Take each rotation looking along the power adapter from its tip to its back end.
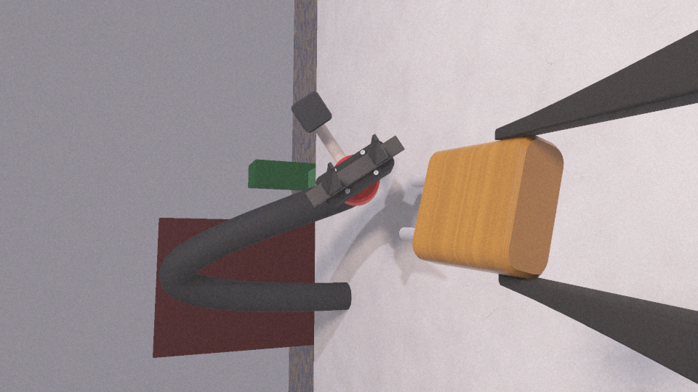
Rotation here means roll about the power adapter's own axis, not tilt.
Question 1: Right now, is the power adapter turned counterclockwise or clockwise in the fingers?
counterclockwise
